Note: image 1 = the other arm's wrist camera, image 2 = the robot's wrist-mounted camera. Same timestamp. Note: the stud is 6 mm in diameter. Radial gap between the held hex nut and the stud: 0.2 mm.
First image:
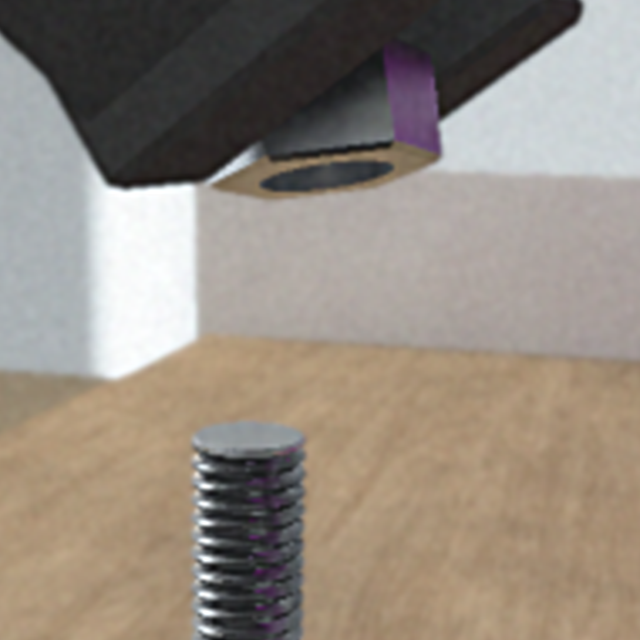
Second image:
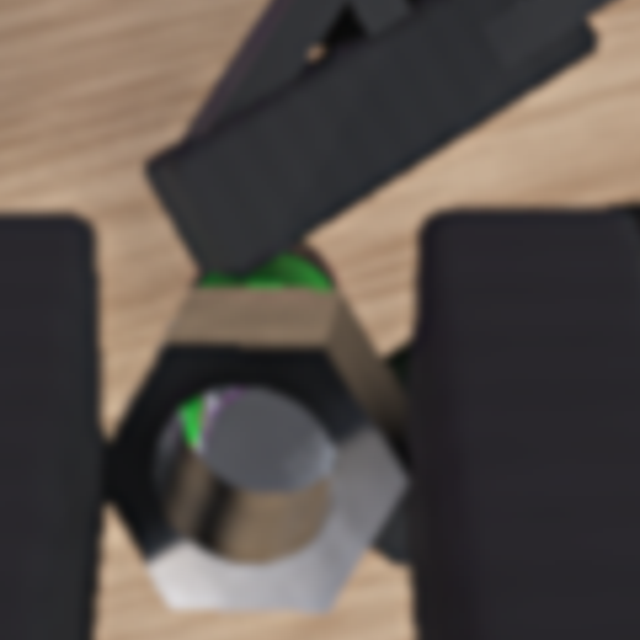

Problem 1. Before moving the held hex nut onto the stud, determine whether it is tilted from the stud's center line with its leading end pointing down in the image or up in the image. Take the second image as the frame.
up
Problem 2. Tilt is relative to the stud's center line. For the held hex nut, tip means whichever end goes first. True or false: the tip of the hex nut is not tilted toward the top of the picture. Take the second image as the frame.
False
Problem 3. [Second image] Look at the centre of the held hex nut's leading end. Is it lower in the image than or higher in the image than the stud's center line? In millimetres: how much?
higher, 4 mm
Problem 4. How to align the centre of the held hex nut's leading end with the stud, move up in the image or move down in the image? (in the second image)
down
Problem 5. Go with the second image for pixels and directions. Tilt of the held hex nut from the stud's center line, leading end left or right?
right
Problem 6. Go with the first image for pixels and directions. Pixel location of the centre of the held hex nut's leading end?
x=326, y=176
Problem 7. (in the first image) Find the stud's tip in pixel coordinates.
x=249, y=434
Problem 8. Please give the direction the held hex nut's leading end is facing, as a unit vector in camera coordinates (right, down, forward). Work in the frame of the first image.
[0.13, 0.99, 0.01]
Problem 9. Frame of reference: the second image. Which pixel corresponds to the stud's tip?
x=265, y=454
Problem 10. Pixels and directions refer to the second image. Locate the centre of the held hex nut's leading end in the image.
x=269, y=411
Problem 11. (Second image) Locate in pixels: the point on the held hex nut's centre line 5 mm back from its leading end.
x=247, y=476
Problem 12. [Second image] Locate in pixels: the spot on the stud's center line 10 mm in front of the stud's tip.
x=265, y=509
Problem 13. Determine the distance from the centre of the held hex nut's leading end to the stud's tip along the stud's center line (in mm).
13 mm
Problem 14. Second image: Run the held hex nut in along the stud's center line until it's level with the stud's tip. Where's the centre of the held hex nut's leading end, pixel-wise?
x=268, y=353
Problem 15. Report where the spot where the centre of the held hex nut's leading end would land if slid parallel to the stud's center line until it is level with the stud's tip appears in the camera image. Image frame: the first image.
x=321, y=446
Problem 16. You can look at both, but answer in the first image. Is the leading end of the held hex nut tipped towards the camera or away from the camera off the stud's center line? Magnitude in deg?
towards, 15°
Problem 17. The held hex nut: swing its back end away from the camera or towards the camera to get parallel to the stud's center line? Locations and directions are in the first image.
towards
